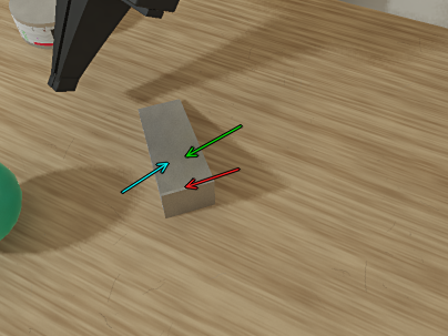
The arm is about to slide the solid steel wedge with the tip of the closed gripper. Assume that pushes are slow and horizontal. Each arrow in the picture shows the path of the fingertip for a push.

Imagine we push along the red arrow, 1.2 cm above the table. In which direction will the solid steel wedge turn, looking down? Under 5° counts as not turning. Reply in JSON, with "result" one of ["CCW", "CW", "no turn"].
{"result": "CW"}
